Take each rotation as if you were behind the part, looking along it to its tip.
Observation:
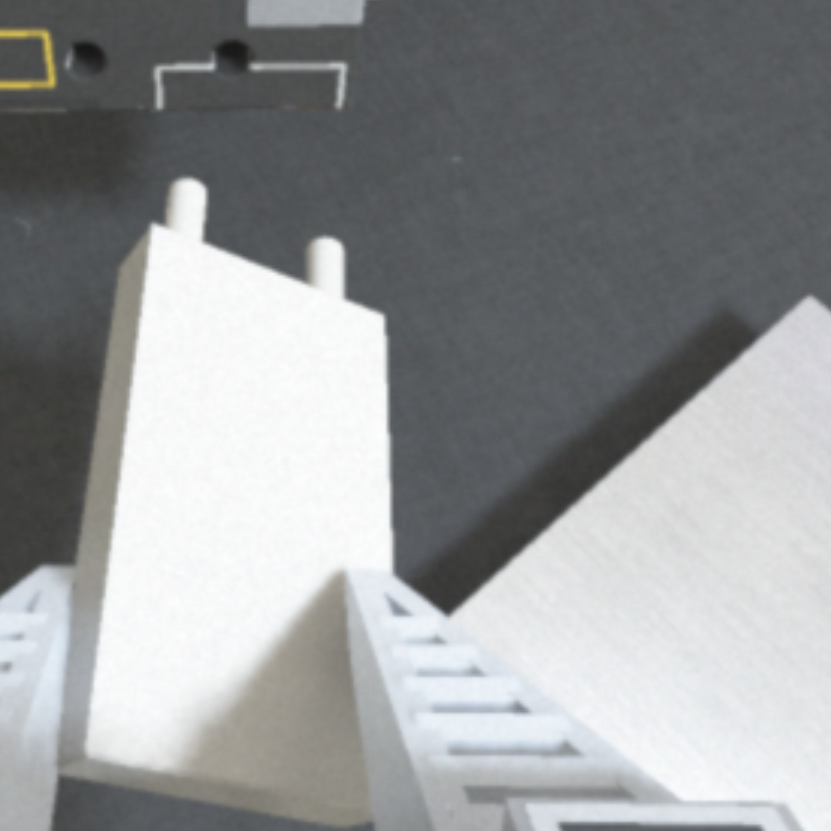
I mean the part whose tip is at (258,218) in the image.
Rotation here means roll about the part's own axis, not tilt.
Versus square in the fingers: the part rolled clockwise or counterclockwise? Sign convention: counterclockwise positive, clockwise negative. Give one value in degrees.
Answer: -28
